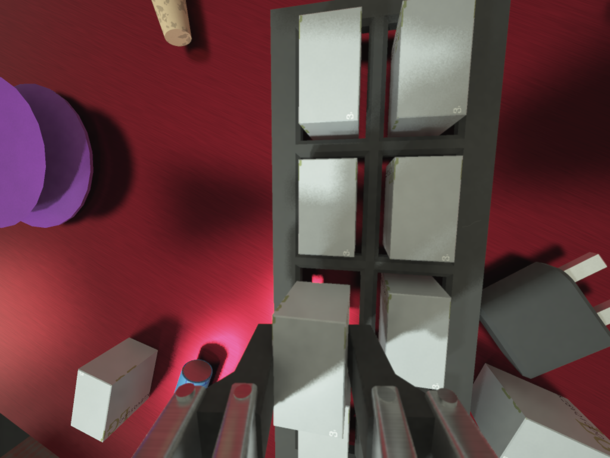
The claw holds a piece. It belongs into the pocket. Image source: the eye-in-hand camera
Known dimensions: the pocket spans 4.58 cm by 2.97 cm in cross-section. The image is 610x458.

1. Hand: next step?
It's lined up and straight, so guide it straight in.
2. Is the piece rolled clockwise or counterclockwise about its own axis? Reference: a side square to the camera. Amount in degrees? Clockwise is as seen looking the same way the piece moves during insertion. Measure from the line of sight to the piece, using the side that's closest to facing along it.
counterclockwise, 14 degrees
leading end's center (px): (322, 325)
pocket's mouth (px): (328, 315)
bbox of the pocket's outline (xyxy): [299, 268, 360, 362]
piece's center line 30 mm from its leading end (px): (309, 369)
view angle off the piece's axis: 29 degrees
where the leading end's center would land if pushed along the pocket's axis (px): (326, 313)
